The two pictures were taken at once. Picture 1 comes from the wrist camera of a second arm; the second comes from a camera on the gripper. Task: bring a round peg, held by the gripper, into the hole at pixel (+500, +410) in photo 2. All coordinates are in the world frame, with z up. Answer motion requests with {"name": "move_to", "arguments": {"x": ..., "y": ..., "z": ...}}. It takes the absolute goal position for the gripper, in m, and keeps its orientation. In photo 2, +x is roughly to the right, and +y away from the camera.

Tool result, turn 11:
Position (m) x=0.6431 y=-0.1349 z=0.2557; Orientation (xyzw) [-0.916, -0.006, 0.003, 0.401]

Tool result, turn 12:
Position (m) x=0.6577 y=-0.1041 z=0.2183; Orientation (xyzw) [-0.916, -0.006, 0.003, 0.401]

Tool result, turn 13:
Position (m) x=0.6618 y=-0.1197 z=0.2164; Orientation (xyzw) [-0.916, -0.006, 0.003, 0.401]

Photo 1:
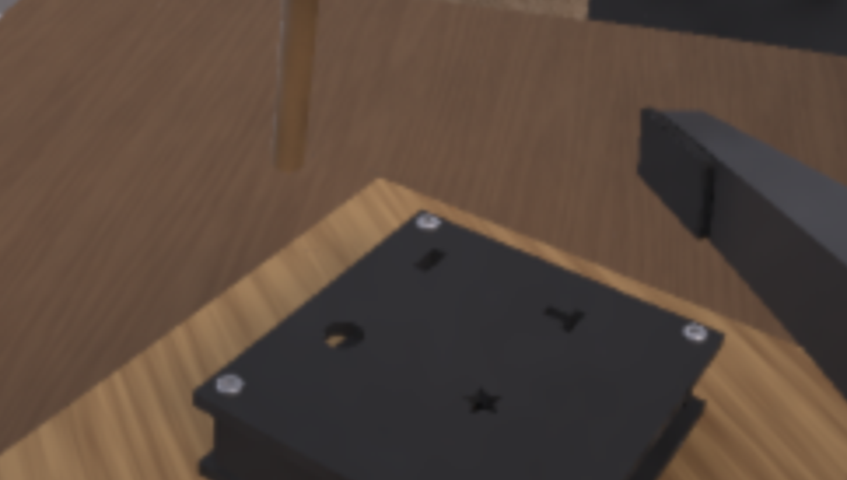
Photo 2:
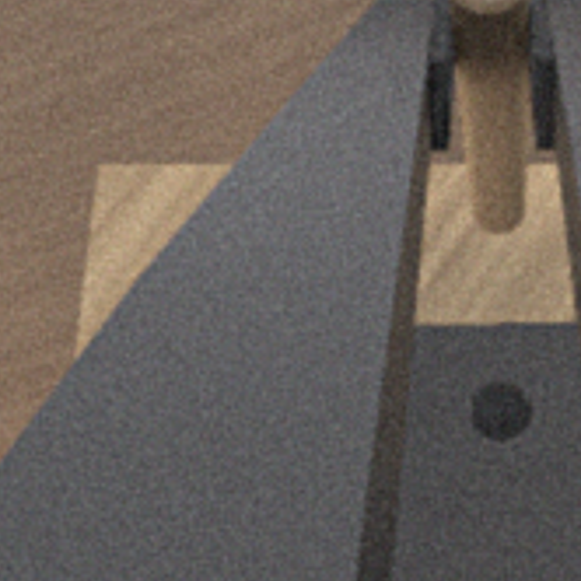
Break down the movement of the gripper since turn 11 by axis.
x=0.0187 y=0.0152 z=-0.0393
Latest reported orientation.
[-0.916, -0.006, 0.003, 0.401]
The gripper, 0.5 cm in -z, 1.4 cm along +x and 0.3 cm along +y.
{"name": "move_to", "arguments": {"x": 0.6758, "y": -0.1167, "z": 0.2114}}
